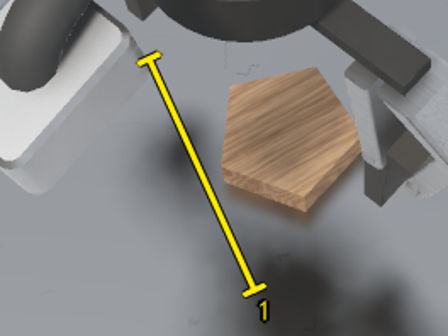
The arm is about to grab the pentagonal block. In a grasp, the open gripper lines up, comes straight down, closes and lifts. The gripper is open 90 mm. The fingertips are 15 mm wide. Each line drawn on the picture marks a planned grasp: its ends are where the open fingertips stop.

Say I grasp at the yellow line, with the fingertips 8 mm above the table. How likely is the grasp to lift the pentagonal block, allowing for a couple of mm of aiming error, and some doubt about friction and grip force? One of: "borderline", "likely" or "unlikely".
unlikely
